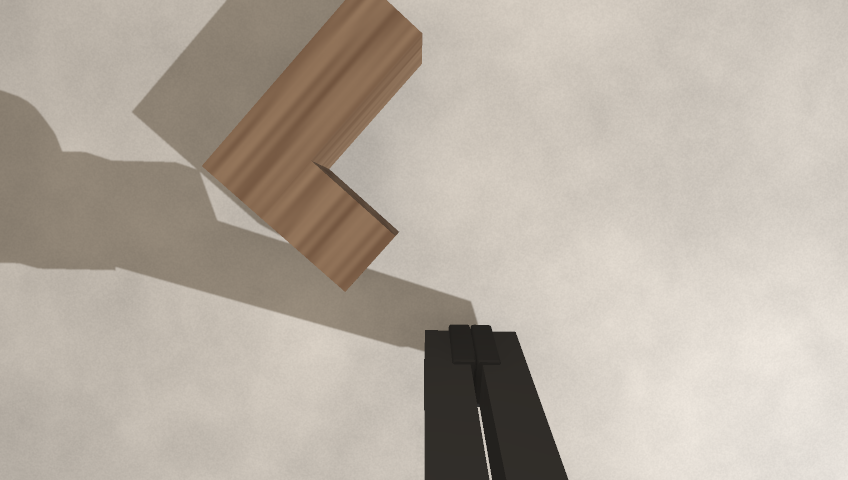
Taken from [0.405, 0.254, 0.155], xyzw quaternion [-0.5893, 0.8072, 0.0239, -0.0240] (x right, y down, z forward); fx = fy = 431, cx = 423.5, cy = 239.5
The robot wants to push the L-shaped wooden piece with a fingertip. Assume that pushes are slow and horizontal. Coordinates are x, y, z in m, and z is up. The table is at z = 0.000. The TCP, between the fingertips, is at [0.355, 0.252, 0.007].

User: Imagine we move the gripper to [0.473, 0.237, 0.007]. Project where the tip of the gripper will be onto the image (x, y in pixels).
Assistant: [404, 0]

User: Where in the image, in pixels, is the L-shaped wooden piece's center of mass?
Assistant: [326, 147]

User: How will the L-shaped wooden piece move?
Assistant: It slides, and turns counterclockwise by about 25° (seen from above).

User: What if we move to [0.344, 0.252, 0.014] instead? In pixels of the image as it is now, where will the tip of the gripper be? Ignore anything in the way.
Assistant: [480, 382]

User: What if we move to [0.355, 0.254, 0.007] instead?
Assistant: [461, 348]
